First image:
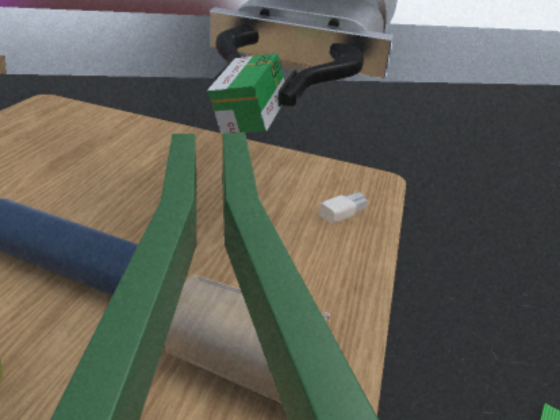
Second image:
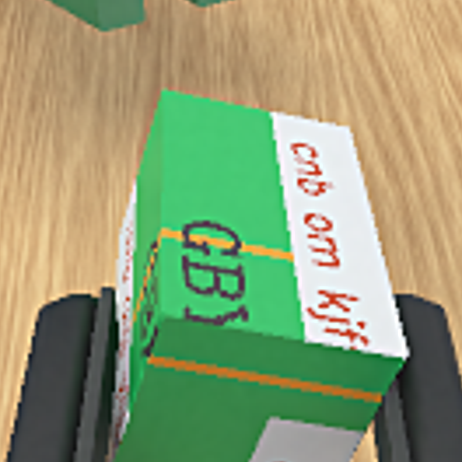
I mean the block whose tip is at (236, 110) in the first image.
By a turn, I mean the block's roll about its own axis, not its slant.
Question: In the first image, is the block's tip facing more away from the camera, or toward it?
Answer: toward

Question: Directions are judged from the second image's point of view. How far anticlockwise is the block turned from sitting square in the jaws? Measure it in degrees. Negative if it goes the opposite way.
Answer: -16.7

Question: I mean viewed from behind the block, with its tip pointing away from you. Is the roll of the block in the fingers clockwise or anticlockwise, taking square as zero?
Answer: clockwise

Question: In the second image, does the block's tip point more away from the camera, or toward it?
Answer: away

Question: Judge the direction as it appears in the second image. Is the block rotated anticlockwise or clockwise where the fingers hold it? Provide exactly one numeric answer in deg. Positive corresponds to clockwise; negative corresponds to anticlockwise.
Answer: 16.7
